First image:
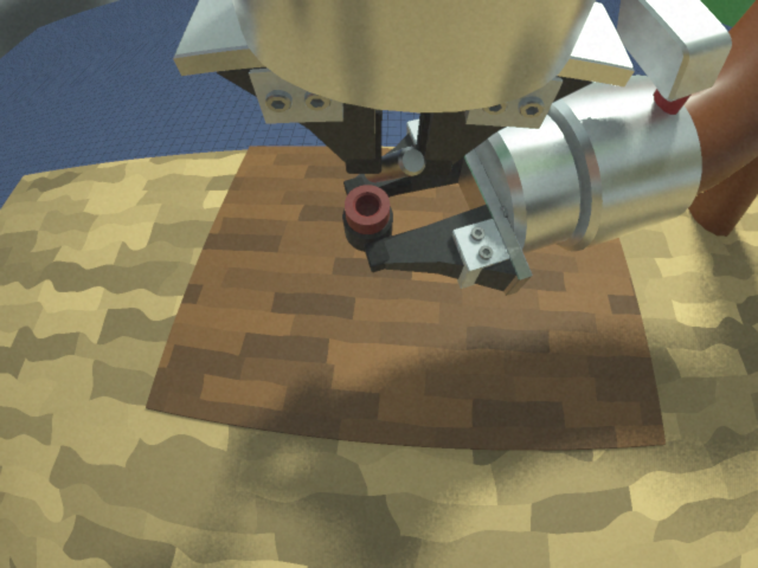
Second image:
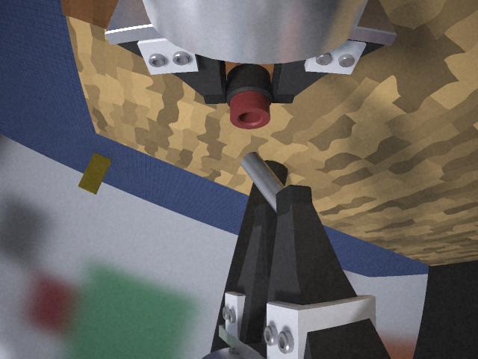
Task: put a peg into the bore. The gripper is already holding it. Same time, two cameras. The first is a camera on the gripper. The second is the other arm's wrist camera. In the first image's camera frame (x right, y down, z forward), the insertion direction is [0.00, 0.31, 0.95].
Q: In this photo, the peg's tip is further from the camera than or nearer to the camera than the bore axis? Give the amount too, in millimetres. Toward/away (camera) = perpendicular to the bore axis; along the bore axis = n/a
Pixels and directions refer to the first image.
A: further, 2.3 mm
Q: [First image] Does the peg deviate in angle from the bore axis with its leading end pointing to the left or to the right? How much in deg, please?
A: left, 17°
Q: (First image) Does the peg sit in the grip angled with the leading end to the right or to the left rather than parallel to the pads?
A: left
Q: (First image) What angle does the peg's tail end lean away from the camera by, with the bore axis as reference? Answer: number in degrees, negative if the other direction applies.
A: -28
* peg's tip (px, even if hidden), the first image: (374, 171)
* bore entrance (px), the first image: (367, 204)
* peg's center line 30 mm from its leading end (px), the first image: (407, 162)
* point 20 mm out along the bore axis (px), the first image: (365, 176)
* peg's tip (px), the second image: (248, 157)
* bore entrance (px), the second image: (250, 119)
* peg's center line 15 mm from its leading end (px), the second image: (270, 187)
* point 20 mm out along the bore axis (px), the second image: (251, 162)
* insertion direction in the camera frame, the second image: [-0.01, -0.94, 0.33]
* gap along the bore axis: 19.3 mm
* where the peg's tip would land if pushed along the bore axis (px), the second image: (247, 114)
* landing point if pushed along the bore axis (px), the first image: (374, 198)
